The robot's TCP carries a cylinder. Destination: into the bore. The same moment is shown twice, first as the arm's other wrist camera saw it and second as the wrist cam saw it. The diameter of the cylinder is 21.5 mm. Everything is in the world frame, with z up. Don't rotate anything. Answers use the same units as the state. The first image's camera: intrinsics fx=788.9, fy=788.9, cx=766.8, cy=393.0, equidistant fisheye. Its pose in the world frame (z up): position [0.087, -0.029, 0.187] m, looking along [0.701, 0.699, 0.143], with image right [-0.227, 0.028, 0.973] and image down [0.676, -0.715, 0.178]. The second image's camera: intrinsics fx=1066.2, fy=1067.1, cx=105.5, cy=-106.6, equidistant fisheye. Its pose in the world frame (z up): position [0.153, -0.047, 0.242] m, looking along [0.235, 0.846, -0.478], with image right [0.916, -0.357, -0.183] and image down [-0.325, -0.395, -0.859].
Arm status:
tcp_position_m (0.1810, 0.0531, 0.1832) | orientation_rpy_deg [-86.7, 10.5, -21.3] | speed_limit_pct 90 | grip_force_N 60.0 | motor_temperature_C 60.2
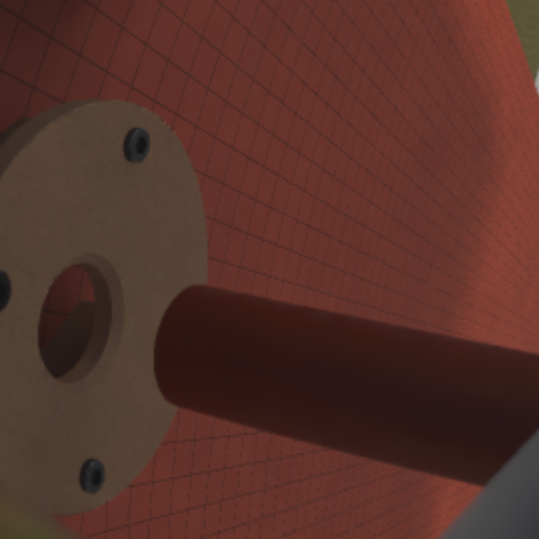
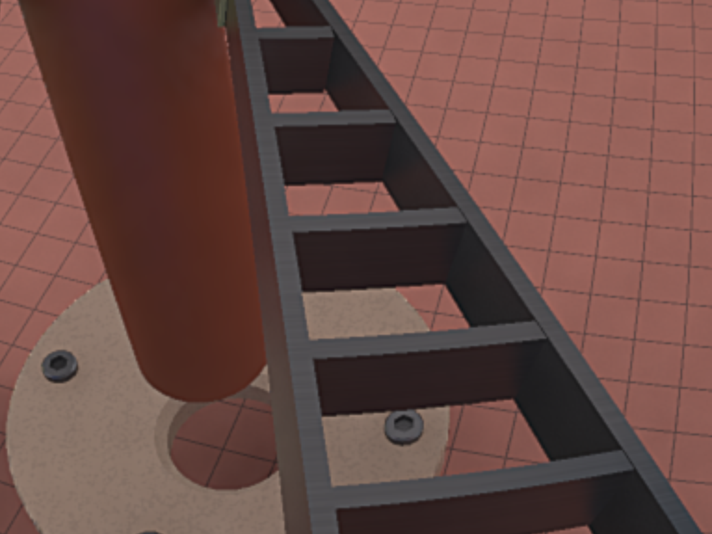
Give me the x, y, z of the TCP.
(0.1810, 0.0531, 0.1832)
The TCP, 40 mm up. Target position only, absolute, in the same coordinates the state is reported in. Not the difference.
(0.1810, 0.0531, 0.2232)
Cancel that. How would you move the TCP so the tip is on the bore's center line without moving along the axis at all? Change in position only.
(0.0017, 0.0008, 0.0000)
